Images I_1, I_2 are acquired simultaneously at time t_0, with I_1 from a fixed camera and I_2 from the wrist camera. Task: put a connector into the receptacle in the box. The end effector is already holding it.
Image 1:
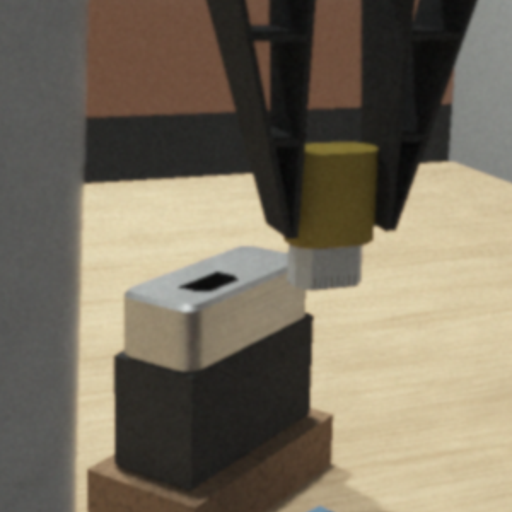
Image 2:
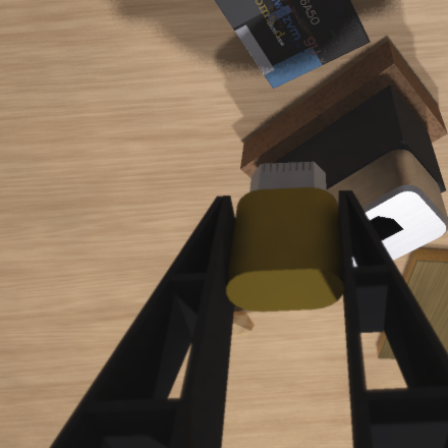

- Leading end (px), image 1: [327, 283]
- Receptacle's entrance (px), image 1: [211, 282]
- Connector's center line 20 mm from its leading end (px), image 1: [329, 217]
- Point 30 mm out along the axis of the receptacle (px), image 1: [212, 189]
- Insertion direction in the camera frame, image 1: [-0.03, 0.97, 0.24]
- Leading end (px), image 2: [288, 176]
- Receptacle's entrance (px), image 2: [368, 234]
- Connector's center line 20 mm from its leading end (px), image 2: [287, 227]
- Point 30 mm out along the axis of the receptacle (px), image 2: [378, 307]
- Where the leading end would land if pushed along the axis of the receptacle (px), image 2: [289, 159]
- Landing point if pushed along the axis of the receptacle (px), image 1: [326, 309]

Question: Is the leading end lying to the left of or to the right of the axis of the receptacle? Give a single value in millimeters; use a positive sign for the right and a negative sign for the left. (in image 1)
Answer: 35

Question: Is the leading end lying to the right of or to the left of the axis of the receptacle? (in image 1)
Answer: Right

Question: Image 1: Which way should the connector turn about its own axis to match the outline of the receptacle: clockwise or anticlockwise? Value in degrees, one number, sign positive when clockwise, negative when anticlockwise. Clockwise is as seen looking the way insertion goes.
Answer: -37

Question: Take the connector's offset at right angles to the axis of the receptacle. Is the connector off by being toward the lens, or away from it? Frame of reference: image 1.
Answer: Toward the lens, 23 mm.
